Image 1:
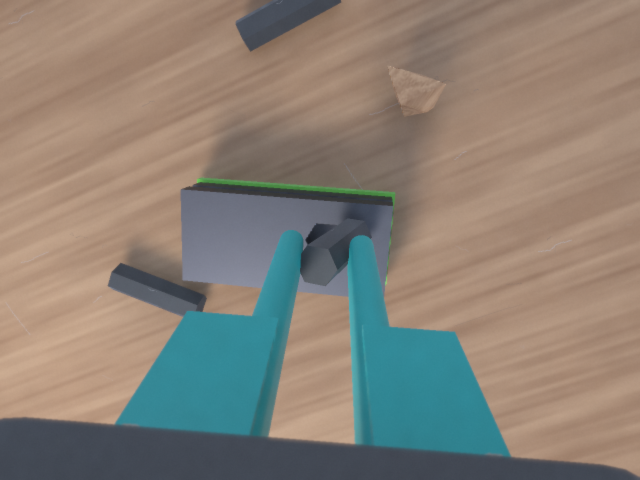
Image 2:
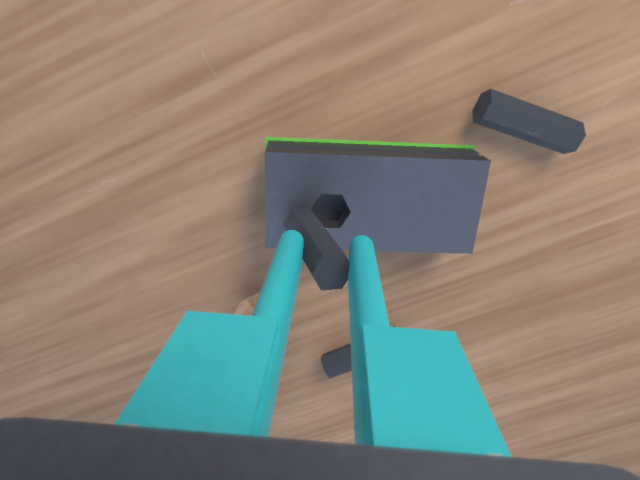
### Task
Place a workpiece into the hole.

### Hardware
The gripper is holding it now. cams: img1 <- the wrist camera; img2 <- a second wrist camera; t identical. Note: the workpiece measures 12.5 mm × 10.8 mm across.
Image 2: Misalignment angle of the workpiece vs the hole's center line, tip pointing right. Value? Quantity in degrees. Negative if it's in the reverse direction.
-13
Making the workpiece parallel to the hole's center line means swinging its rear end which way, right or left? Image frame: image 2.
left
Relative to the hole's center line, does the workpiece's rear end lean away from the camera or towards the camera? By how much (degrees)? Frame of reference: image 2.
away, 2°
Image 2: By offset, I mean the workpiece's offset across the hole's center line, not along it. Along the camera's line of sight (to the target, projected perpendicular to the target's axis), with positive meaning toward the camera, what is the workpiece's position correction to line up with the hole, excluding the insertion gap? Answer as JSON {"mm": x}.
{"mm": 2.4}
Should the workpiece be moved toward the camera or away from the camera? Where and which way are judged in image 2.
toward the camera
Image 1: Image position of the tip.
(354, 234)
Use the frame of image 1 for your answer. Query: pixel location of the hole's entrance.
(325, 241)
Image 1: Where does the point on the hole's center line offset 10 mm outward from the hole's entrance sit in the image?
(322, 249)
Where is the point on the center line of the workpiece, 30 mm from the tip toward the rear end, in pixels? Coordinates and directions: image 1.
(326, 257)
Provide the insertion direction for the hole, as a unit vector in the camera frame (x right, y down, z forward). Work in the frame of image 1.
[0.12, -0.26, 0.96]
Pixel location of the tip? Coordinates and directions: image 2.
(300, 223)
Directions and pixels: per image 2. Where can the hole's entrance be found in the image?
(330, 211)
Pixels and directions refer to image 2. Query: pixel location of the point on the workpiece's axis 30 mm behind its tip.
(324, 260)
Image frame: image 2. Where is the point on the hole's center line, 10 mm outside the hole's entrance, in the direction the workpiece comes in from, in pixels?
(332, 222)
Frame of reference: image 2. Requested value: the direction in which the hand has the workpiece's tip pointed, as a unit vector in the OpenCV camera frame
[-0.27, -0.39, 0.88]
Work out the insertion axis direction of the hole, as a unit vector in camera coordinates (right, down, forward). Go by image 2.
[-0.05, -0.40, 0.91]
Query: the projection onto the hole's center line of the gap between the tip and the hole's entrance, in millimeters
1.6 mm
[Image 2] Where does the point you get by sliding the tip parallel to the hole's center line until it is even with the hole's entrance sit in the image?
(300, 221)
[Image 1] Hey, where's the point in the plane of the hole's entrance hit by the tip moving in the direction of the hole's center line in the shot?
(355, 233)
